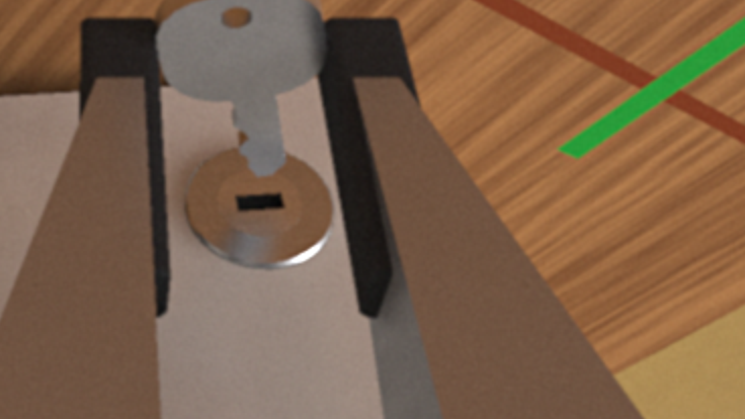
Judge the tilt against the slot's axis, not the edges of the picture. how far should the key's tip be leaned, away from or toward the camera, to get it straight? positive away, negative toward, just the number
-7°
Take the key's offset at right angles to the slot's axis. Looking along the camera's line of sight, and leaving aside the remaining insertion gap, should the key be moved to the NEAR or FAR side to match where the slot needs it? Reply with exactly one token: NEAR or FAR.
NEAR
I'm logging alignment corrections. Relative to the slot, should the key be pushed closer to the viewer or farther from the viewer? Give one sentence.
It should be pushed closer to the viewer.
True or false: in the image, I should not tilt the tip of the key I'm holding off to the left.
False
